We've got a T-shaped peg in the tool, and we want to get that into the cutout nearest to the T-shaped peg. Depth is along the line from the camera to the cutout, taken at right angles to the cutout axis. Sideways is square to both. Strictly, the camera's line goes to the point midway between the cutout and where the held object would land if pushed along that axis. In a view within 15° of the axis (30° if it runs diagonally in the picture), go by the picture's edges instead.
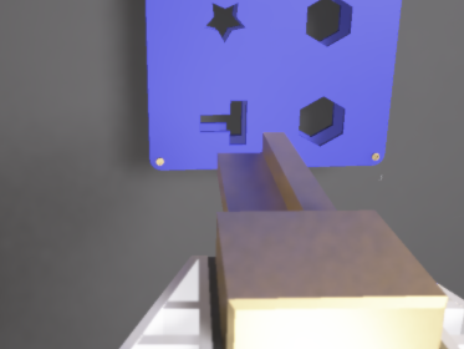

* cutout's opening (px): (223, 123)
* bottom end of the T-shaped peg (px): (249, 163)
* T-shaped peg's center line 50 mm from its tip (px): (282, 252)
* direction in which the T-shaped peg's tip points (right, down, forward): [-0.02, -0.23, 0.97]
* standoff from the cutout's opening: 70.1 mm
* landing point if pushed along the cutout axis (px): (224, 107)
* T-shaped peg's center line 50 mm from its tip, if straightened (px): (289, 252)
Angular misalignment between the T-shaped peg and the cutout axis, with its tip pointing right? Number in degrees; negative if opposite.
2
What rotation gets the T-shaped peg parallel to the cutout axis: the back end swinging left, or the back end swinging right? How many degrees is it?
right, 2 degrees
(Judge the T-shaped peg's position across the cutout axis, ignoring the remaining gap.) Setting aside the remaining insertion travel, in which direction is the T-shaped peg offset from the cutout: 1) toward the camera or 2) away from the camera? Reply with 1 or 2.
1
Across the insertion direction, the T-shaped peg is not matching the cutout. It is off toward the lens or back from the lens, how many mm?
Toward the lens, 7.9 mm.
